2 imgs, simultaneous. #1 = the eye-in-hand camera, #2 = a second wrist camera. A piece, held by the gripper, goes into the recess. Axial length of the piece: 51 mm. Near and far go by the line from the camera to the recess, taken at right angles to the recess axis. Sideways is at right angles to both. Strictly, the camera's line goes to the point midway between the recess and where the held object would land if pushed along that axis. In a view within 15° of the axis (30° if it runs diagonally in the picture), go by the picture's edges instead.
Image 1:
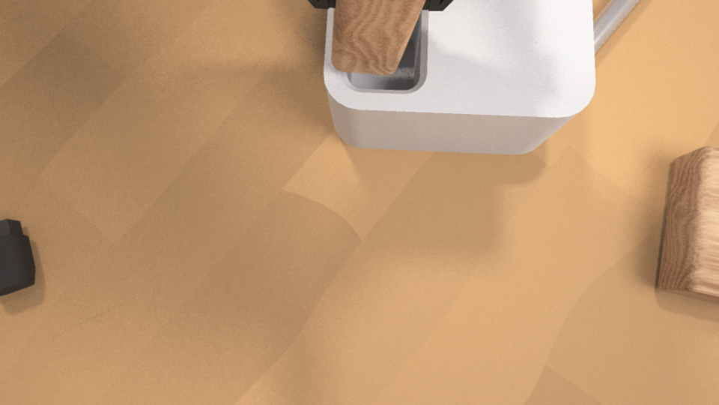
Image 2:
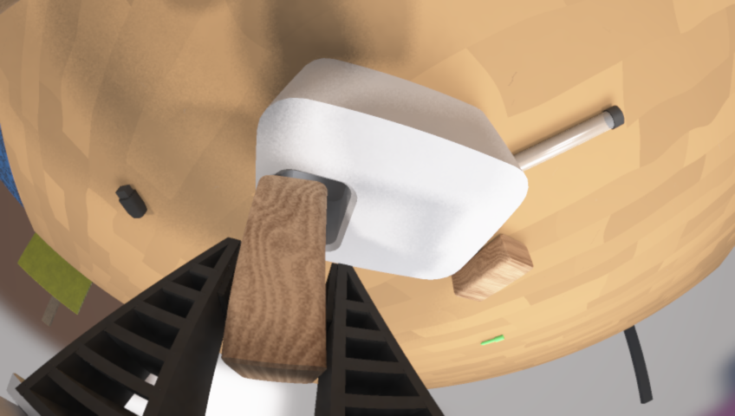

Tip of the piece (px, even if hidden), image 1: (365, 29)
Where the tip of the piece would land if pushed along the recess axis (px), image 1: (365, 31)
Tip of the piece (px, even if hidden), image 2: (290, 211)
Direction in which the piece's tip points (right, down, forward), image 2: [-0.08, -0.73, 0.68]
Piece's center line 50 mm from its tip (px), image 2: (275, 373)
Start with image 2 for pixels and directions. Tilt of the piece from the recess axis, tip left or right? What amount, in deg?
Left, 7 degrees
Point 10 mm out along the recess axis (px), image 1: (386, 20)
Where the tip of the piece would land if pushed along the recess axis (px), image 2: (291, 208)
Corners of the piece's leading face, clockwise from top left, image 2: (261, 173), (326, 182), (313, 240), (262, 234)
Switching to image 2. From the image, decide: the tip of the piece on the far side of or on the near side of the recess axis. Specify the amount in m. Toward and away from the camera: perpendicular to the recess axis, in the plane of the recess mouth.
Near side, 0.0014 m
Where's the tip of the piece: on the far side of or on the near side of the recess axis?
Near side
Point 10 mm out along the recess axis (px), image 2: (302, 240)
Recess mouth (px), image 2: (308, 216)
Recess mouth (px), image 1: (385, 38)
